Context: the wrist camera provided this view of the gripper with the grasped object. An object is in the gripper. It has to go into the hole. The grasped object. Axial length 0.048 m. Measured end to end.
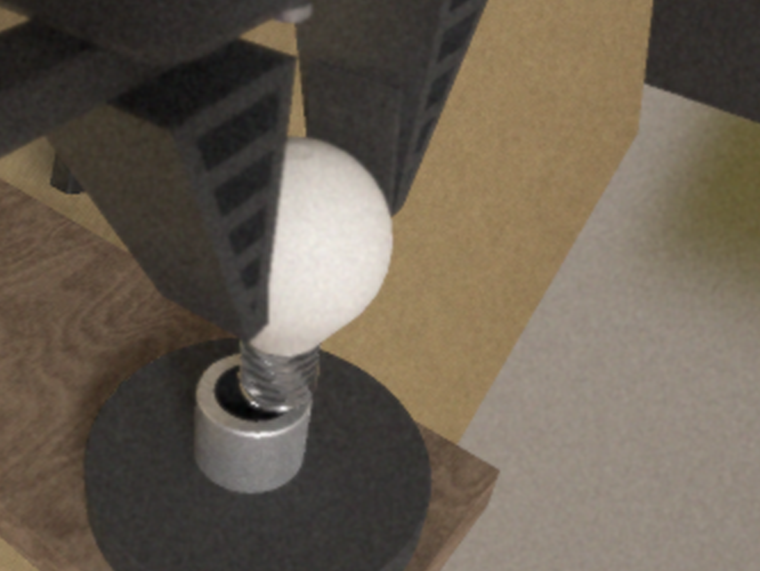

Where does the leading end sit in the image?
[277, 384]
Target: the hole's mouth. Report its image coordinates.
[254, 391]
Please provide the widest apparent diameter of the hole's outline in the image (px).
82 px
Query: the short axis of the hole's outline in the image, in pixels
58 px
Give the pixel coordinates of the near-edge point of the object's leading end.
[274, 413]
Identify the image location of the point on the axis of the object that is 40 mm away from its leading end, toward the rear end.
[293, 197]
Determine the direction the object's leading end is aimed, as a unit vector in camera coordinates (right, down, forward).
[-0.07, 0.78, 0.62]
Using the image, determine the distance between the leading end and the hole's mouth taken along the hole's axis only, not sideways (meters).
0.0016 m
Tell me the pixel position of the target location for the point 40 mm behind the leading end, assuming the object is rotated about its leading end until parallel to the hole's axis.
[300, 193]
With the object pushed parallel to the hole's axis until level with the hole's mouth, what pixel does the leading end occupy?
[276, 390]
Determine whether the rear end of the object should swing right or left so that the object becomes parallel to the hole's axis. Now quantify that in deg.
right, 1.5°
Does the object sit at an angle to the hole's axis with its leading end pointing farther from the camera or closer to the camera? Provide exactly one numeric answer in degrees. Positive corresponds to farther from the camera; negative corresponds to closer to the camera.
1.8
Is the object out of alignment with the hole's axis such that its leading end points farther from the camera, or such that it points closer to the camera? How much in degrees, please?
farther, 1.8°
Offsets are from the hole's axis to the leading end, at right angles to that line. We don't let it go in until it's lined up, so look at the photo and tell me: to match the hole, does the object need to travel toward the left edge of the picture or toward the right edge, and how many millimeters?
Toward the left edge, 3.8 mm
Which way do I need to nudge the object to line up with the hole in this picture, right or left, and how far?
Left, 3.8 mm
